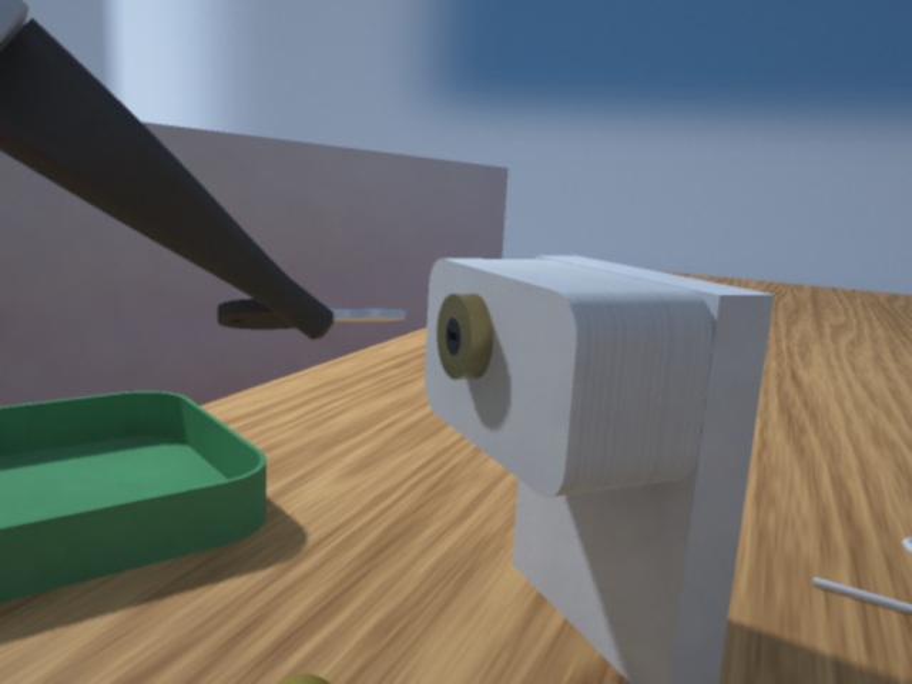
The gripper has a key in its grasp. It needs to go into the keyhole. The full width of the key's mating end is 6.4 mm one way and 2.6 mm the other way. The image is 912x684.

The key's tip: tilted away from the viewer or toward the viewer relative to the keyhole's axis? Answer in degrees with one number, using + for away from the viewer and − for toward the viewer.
-9

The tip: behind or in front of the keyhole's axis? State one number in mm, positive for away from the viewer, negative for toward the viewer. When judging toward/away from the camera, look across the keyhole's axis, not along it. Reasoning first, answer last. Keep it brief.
Tip at [404, 314], keyhole at [453, 336]
Gap along the axis ≈ 21.3 mm
Pushed straight in, it lands at [468, 313]
Its miss has a component of 16.4 px toward the viewer
Scale that way ≈ 1.29 px/mm
Offset = 16.4 / 1.29 = 12.7 mm
Answer: -12.7

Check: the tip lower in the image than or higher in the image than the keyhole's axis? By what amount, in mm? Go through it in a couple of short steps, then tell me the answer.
Tip at [404, 314], keyhole at [453, 336]
Gap along the axis ≈ 21.3 mm
Pushed straight in, it lands at [468, 313]
Its miss has a component of 23.0 px toward the top of the picture
Scale that way ≈ 3.13 px/mm
Offset = 23.0 / 3.13 = 7.3 mm
Answer: 7.3 mm higher

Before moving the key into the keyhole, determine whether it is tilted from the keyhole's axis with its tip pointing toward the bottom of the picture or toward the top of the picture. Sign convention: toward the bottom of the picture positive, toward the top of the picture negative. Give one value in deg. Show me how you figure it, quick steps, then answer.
Tip at [404, 314]
50 mm back along its center line: [231, 315]
If it were straight, that would be at [232, 317]
The difference has a component of 3.4 px toward the top of the picture
At about 3.59 px/mm, that's 3.4 / 3.59 = 0.9 mm
Its rear end leans asin(0.9 / 50) = 1° that way, so its tip points toward the bottom of the picture
Answer: 1

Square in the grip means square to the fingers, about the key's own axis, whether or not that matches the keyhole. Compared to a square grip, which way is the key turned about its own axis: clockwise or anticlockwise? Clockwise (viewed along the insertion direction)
Anticlockwise
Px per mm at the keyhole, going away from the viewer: 1.2
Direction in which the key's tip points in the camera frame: [0.97, -0.01, 0.25]
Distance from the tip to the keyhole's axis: 14.7 mm
